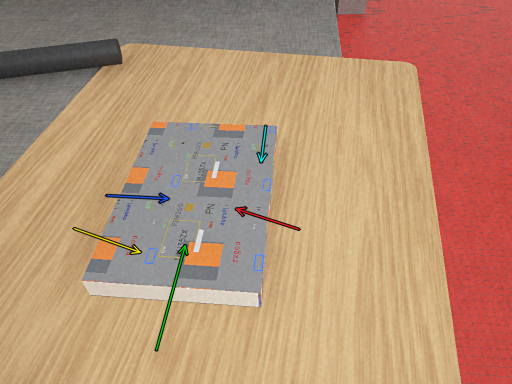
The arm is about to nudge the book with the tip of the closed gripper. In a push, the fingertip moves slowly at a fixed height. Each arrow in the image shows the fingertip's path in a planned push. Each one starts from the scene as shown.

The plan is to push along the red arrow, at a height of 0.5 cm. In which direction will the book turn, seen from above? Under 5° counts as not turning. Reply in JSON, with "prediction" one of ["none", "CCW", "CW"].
{"prediction": "none"}

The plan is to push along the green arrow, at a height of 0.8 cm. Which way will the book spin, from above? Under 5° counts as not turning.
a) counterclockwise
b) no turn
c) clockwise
b

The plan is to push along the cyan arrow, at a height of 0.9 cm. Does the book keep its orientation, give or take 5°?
No
